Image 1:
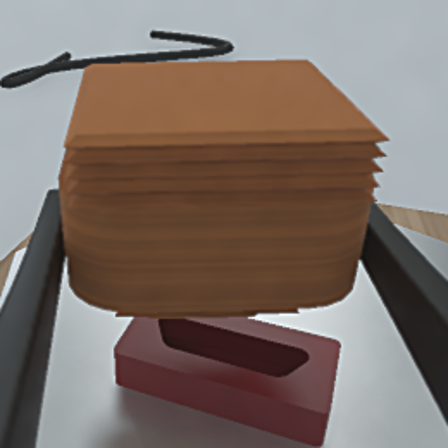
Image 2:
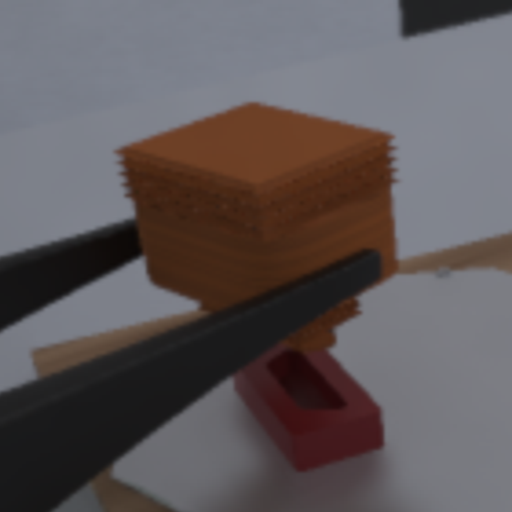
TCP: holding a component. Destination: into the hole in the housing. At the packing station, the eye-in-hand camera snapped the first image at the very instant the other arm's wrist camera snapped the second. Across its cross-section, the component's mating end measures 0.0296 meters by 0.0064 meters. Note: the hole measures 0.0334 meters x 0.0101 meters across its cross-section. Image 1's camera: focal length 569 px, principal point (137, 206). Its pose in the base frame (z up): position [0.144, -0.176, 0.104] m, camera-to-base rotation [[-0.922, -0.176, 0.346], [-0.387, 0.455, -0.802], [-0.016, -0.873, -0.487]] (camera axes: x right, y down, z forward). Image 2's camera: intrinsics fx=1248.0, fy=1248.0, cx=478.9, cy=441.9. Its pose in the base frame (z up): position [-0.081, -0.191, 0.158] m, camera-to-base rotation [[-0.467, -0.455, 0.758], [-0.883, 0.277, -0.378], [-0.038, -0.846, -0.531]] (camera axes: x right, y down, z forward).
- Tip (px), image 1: (200, 308)
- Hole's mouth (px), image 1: (227, 346)
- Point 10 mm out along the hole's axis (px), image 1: (230, 309)
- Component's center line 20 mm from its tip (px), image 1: (204, 225)
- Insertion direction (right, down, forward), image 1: [0.02, 0.87, 0.49]
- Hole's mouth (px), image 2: (302, 380)
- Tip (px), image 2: (282, 335)
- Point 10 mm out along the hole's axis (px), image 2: (297, 342)
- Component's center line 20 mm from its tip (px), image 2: (270, 255)
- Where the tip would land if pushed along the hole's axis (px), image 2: (287, 372)
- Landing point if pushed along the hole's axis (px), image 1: (199, 343)
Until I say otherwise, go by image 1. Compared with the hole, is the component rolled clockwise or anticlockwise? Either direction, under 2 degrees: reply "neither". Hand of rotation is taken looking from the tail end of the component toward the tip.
Anticlockwise
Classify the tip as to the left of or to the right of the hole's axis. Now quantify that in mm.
6.0 mm left
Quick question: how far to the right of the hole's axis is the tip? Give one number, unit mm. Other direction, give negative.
-6.0
